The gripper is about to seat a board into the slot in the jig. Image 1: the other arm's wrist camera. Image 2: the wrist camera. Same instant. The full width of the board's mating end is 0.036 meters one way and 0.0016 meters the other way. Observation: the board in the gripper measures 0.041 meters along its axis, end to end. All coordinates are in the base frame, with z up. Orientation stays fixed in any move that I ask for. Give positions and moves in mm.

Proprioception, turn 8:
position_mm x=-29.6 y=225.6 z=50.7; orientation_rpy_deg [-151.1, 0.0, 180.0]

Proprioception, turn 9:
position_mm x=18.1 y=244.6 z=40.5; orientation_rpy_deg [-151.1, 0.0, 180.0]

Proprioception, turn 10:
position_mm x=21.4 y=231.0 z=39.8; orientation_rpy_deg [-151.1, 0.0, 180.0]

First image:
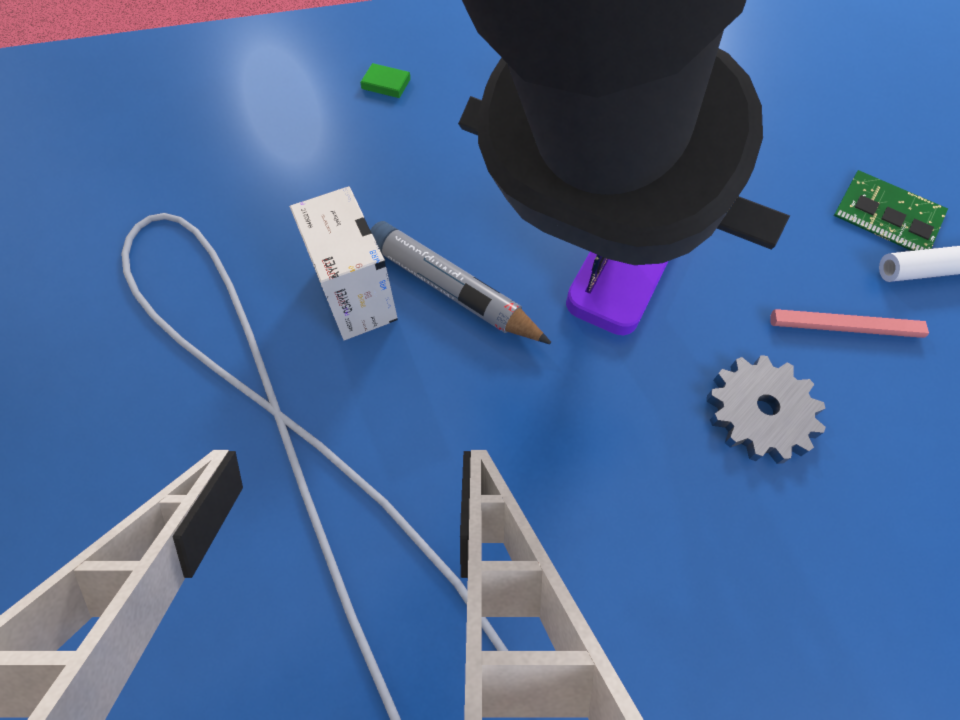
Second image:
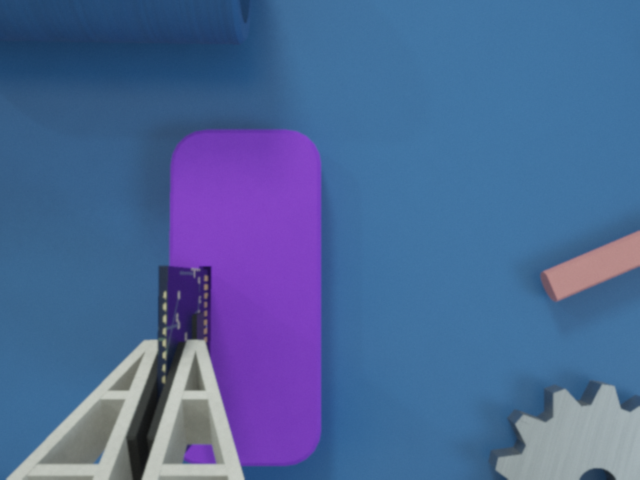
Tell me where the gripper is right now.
x=21.4 y=231.0 z=39.8

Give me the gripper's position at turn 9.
x=18.1 y=244.6 z=40.5

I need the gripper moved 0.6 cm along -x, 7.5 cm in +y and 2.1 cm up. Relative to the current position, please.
x=-6.0 y=75.0 z=21.0

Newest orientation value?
[-151.1, 0.0, 180.0]
